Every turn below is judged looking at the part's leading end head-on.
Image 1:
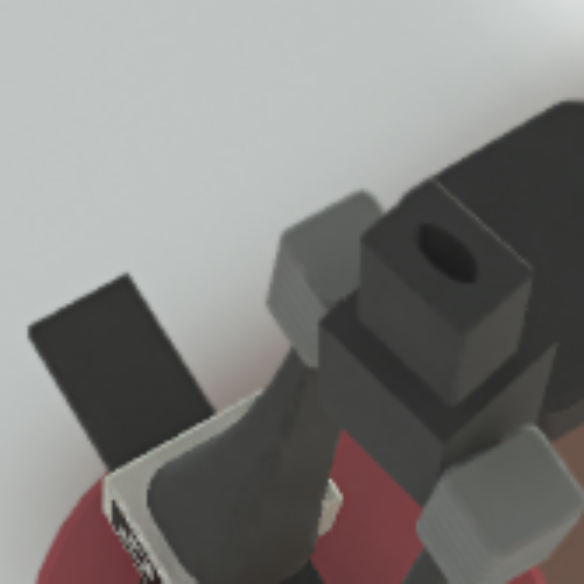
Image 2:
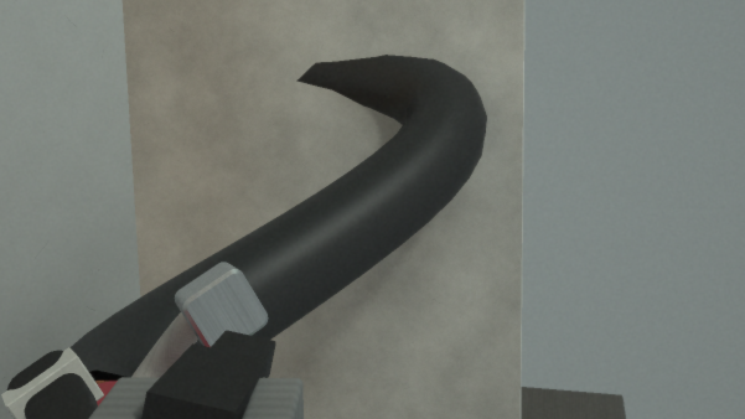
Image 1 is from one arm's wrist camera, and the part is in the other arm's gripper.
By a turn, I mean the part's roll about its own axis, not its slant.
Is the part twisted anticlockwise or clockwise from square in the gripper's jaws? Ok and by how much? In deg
11° anticlockwise
